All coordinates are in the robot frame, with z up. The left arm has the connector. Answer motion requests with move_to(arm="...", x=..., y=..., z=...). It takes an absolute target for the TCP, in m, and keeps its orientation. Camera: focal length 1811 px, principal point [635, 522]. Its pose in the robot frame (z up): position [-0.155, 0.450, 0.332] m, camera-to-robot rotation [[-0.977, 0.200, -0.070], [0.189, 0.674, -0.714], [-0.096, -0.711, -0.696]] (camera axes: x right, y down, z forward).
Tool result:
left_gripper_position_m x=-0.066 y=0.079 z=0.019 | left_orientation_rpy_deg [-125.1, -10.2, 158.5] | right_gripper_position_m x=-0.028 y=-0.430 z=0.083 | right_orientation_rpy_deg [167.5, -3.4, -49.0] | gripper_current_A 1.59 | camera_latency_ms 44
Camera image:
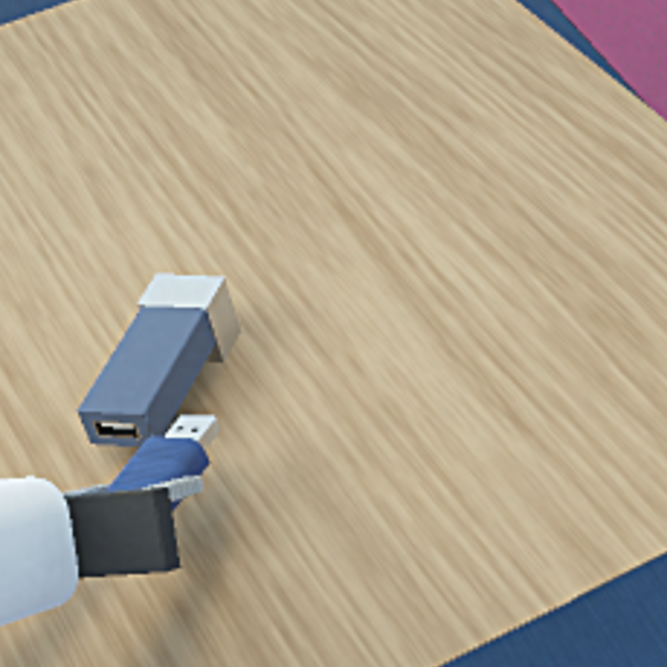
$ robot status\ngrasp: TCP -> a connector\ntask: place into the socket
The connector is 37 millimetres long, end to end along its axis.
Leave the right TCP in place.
move_to(arm="right", x=-0.028, y=-0.430, z=0.083)
